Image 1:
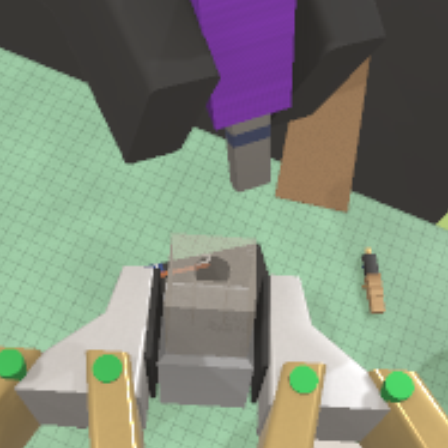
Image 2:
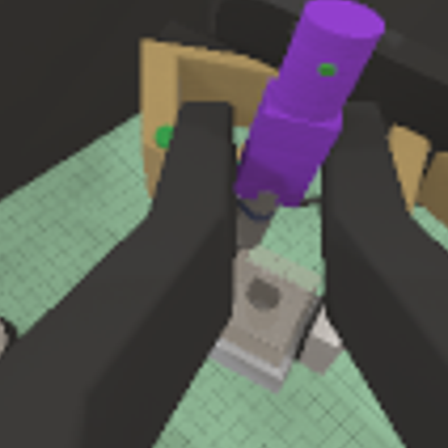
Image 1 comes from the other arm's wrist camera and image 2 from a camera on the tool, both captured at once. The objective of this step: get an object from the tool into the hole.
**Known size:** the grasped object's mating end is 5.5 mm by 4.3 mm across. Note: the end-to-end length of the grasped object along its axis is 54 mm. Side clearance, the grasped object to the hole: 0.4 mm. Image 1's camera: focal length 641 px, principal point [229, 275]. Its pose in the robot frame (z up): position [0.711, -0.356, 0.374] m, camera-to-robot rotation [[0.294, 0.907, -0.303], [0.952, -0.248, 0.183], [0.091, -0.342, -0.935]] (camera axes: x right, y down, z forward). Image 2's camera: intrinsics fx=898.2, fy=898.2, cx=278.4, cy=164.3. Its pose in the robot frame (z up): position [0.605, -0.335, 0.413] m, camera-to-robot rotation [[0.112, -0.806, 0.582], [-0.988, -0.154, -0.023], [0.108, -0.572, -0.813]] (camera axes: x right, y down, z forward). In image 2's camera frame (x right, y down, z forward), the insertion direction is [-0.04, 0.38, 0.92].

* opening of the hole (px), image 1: [212, 271]
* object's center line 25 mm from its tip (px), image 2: [281, 154]
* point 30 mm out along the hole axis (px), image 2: [267, 239]
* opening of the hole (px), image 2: [263, 292]
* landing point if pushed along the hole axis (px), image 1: [237, 277]
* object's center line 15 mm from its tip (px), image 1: [246, 108]
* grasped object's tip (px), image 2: [245, 233]
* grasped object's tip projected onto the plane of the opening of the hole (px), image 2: [245, 276]
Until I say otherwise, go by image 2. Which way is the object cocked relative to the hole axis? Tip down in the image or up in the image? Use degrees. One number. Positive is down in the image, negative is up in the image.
5
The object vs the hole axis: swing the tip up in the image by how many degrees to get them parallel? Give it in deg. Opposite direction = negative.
5
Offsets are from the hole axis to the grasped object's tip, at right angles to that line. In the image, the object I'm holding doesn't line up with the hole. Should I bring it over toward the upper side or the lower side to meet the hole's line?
lower
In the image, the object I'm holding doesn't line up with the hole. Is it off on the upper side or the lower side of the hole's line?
upper
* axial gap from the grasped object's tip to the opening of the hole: 0.024 m
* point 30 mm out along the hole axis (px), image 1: [221, 142]
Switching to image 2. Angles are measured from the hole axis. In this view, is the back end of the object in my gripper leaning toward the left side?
No
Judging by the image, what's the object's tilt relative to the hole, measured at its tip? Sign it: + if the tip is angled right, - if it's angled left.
-10°
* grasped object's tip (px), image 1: [250, 179]
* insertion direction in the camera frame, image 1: [-0.06, 0.55, 0.83]
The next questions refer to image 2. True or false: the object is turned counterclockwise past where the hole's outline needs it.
True
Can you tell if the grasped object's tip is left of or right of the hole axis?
left
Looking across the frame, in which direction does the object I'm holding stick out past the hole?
To the left.
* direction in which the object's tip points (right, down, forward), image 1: [0.06, 0.41, 0.91]
